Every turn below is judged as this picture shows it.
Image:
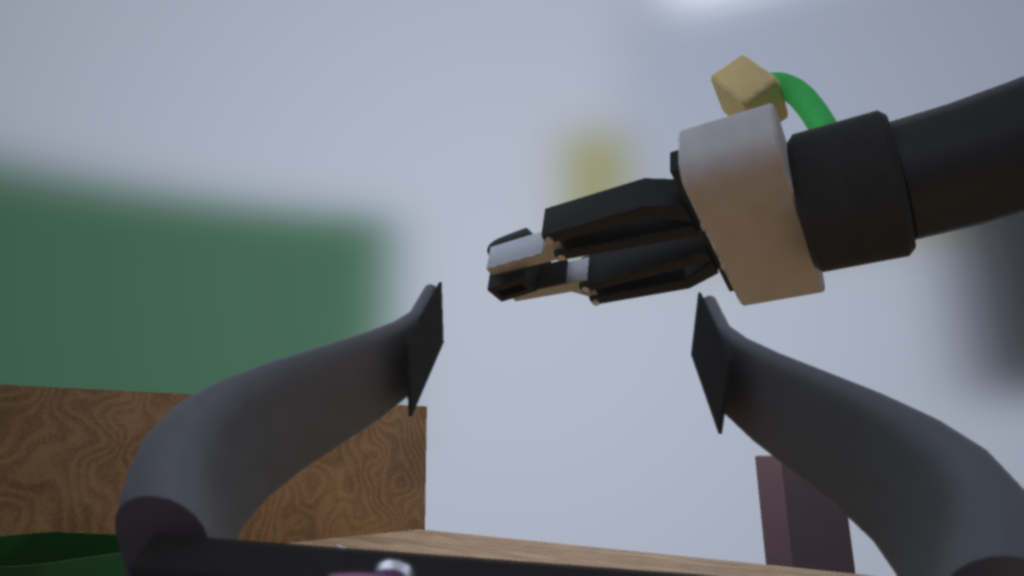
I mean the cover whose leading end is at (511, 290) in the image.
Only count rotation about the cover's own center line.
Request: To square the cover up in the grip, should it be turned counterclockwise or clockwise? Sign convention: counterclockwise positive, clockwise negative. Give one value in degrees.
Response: -6
